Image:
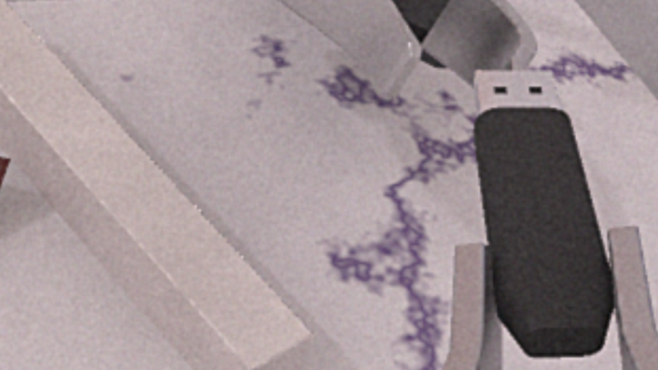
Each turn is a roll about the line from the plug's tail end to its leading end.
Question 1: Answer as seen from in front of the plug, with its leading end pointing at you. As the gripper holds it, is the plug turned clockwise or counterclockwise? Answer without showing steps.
counterclockwise
